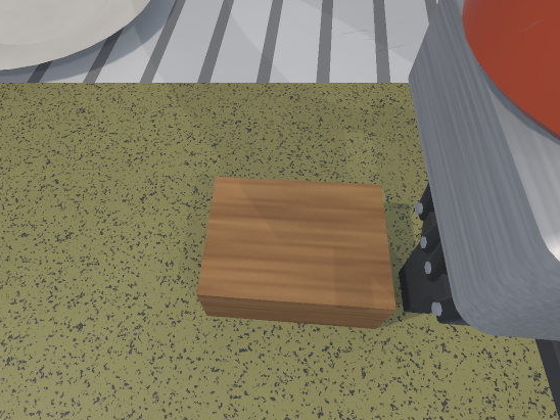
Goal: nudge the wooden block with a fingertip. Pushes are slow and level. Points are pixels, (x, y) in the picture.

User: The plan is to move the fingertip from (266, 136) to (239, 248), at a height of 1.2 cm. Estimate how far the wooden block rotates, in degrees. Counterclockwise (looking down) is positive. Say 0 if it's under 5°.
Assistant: 38
